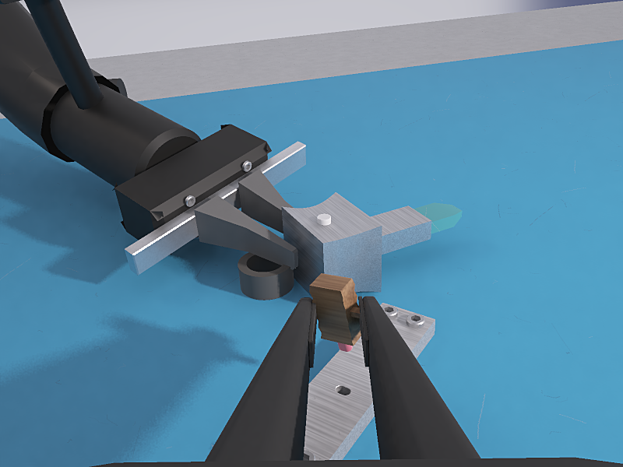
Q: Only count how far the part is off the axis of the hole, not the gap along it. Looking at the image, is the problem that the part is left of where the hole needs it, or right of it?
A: It's right of it.
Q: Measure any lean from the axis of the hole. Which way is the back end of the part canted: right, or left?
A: It's canted left.
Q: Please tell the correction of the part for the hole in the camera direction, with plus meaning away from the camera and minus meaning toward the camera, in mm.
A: -7.2 mm
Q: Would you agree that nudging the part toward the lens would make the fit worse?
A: No
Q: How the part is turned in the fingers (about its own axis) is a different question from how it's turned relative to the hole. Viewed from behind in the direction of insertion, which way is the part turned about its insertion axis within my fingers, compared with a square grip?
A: Clockwise
